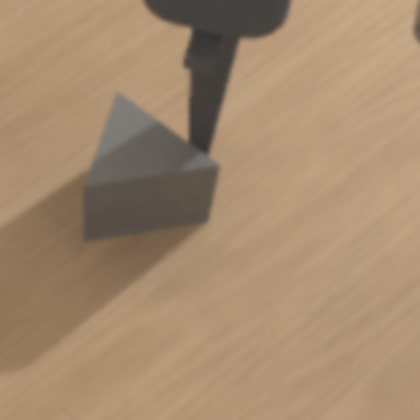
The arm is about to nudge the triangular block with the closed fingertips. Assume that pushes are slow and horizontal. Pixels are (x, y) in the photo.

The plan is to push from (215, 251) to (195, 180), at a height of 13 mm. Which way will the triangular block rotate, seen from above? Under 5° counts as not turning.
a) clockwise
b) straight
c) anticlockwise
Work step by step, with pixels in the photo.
In the photo, it goes mostly up.
The center of mass is at (137, 176). Projected to the push's height, it's at (136, 187).
The push's line passes right of the center of mass.
Pushing up, right of the center of mass, turns it counterclockwise.
Answer: c
